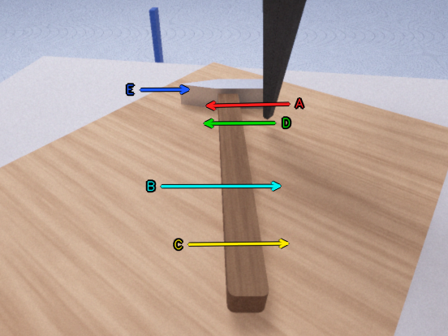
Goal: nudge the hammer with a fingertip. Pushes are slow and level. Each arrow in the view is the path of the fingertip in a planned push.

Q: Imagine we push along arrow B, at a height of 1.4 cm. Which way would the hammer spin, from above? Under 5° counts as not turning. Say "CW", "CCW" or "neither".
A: CCW
